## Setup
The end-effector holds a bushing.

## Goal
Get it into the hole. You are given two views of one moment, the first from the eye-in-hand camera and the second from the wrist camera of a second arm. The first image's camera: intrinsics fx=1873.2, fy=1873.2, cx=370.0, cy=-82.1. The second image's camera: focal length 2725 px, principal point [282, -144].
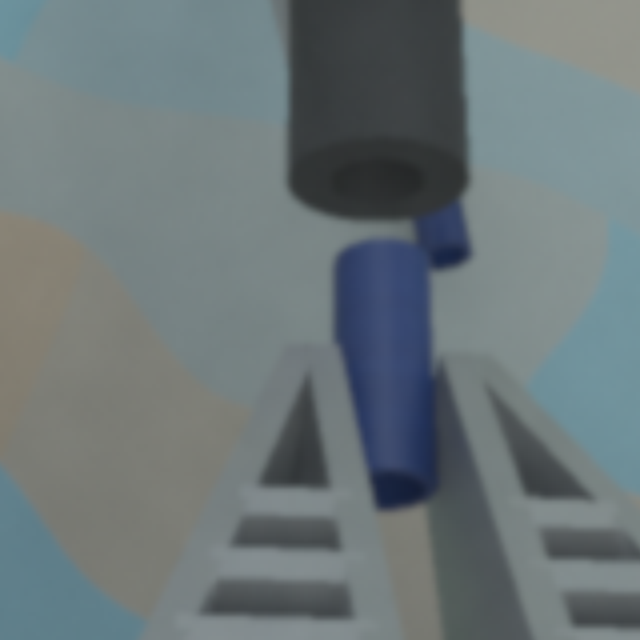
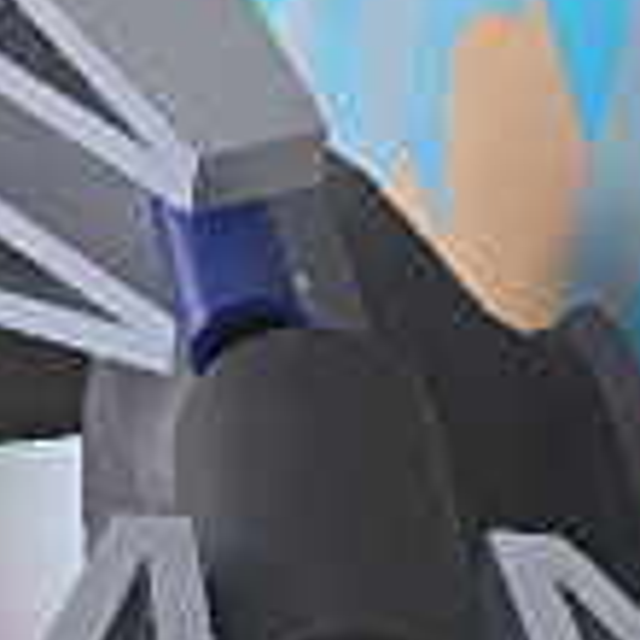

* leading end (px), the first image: [381, 263]
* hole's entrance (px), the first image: [378, 181]
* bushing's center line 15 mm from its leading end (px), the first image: [385, 457]
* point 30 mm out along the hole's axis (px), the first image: [385, 583]
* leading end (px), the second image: [253, 352]
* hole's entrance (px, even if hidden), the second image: [305, 442]
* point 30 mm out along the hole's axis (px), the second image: [268, 166]
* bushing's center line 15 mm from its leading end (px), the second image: [212, 210]
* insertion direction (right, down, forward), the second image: [0.07, 0.38, -0.92]
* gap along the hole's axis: 7.9 mm
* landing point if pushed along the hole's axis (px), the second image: [263, 434]
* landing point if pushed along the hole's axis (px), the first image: [379, 167]
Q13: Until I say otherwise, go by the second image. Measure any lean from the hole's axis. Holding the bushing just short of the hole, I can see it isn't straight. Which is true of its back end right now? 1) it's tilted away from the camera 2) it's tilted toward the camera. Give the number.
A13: 2
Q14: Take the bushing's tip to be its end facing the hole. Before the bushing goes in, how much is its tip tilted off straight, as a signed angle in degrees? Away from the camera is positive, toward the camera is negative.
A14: +2.5°
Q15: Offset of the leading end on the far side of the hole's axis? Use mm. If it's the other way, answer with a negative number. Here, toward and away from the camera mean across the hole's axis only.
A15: -0.8
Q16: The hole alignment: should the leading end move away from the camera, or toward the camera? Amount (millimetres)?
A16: away, 0.8 mm
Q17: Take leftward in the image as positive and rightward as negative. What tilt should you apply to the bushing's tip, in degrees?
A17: 5.8°
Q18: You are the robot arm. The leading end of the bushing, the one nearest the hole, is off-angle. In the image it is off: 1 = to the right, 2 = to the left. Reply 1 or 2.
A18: 1
